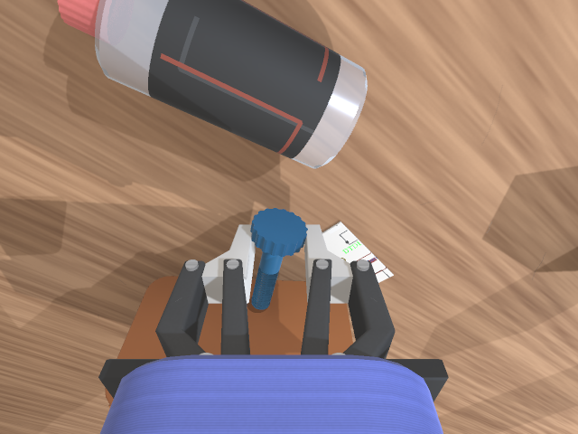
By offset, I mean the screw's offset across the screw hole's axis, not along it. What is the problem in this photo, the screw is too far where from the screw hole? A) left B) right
B
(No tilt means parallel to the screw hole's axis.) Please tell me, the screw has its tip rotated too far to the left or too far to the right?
Too far to the left.
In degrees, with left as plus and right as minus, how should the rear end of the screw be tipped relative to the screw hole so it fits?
+8.7°
